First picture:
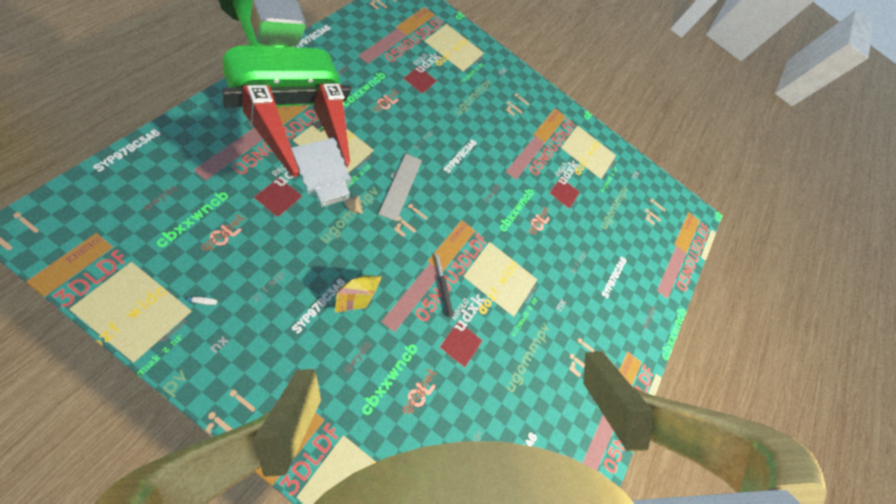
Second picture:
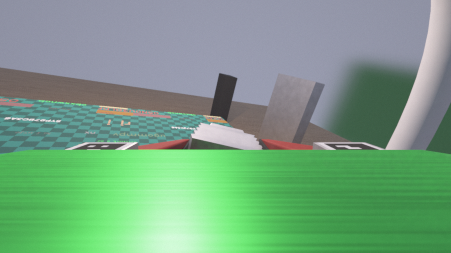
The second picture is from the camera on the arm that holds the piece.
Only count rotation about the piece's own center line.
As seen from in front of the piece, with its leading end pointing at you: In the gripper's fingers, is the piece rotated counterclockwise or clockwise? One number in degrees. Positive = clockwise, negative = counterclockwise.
-14
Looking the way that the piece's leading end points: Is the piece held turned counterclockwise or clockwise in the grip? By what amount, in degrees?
clockwise, 14°
